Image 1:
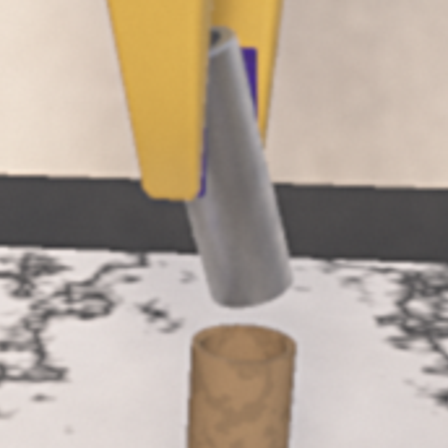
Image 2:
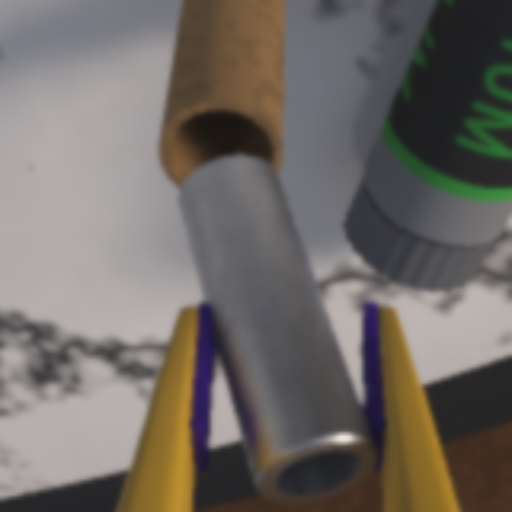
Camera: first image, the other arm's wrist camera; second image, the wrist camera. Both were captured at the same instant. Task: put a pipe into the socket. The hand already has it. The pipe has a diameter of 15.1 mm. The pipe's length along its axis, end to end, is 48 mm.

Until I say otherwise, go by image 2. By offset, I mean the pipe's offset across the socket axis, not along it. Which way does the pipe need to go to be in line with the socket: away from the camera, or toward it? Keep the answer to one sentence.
It needs to go away from the camera.
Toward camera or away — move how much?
2 mm away from the camera.
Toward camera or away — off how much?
2 mm toward the camera.
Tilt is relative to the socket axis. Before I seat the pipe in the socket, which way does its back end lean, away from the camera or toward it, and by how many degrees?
Away from the camera, by 9 degrees.
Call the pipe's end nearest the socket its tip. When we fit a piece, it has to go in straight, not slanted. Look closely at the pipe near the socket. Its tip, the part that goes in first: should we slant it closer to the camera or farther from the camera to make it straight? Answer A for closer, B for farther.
B
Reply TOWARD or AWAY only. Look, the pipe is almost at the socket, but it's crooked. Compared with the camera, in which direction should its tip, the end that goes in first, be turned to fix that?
AWAY
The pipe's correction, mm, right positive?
-2 mm
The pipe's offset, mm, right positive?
2 mm
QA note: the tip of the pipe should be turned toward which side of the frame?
Right
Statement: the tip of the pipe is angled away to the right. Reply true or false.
false
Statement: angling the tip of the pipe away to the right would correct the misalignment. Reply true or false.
true
